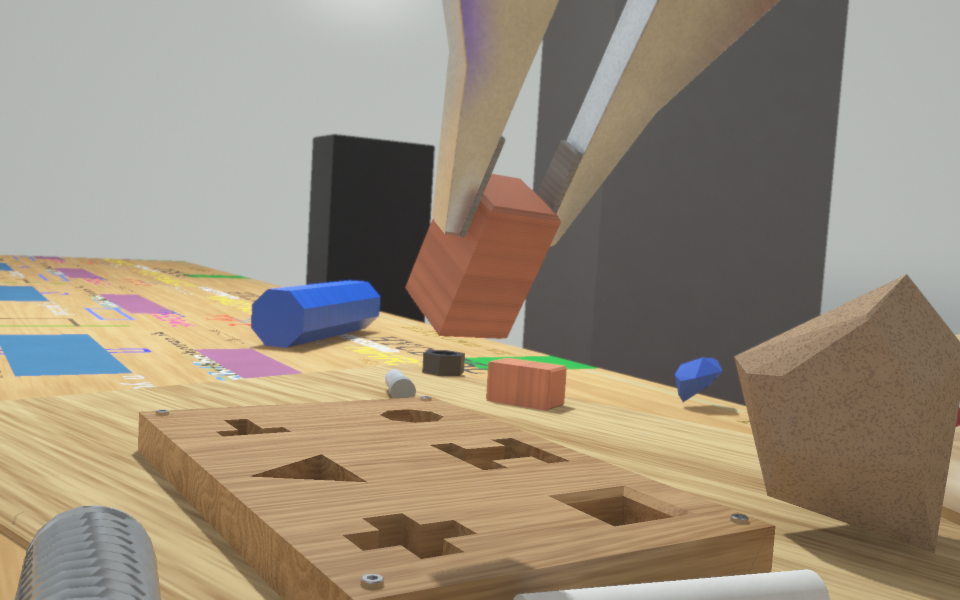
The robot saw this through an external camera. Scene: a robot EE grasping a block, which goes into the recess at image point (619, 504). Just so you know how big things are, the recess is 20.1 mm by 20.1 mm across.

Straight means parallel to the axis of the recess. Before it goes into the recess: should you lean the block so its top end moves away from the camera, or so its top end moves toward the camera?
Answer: away

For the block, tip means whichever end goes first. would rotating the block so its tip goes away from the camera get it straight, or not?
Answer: no

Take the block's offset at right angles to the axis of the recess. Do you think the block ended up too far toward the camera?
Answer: Yes

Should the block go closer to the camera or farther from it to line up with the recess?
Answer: Farther

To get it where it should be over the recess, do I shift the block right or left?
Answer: right

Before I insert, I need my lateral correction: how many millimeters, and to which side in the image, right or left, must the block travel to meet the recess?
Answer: 39.1 mm, right

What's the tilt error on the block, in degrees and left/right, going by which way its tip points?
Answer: 19.8° left

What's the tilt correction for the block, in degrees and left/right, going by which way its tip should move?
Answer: 19.8° right

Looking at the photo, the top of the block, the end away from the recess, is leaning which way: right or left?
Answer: right
